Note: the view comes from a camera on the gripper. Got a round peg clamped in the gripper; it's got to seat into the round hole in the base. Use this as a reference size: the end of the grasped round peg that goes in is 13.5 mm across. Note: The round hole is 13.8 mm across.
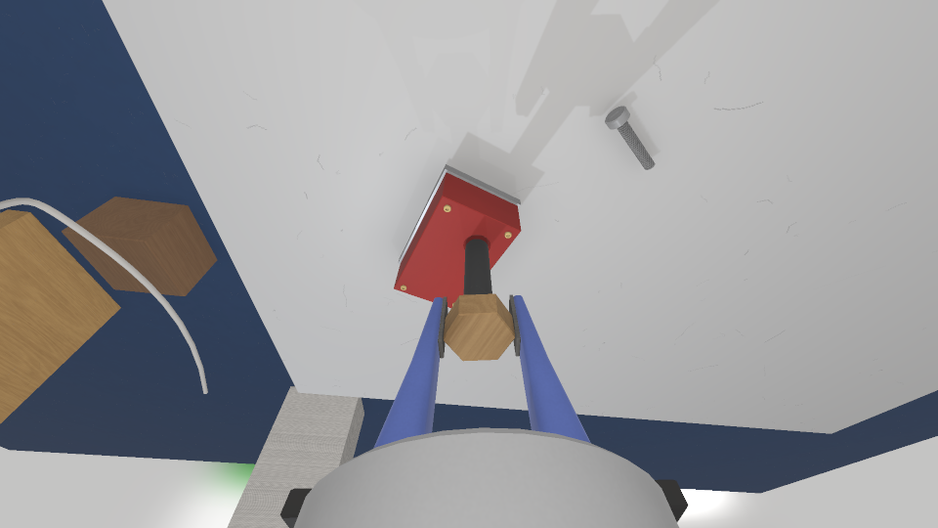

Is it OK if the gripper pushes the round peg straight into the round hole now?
No. Swing the round peg's back end 12° away from the viewer, pivoting on its tip. Then slide it straight in.

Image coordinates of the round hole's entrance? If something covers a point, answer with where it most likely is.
(477, 245)

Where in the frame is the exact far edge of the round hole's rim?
(476, 254)

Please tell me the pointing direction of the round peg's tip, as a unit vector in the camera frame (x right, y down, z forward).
[-0.01, -0.51, 0.86]

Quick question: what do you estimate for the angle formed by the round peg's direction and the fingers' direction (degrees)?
0°

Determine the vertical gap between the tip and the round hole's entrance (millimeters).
2.5 mm

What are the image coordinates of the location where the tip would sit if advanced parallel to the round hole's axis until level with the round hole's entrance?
(476, 245)

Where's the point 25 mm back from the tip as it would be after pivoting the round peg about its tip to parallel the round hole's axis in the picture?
(476, 278)
